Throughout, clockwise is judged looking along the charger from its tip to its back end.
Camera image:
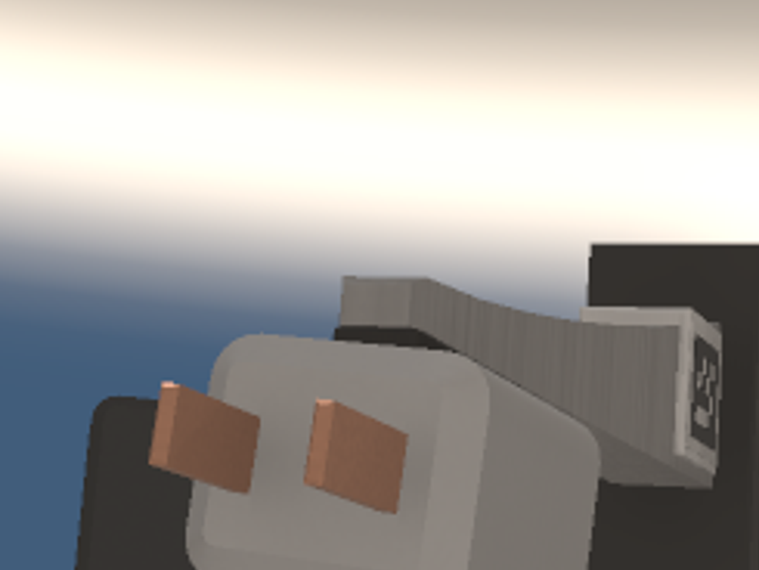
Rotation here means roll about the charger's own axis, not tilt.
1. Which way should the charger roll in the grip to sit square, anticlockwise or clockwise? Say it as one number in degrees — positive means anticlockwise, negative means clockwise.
+4
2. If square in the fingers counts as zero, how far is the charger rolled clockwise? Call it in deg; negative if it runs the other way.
+4
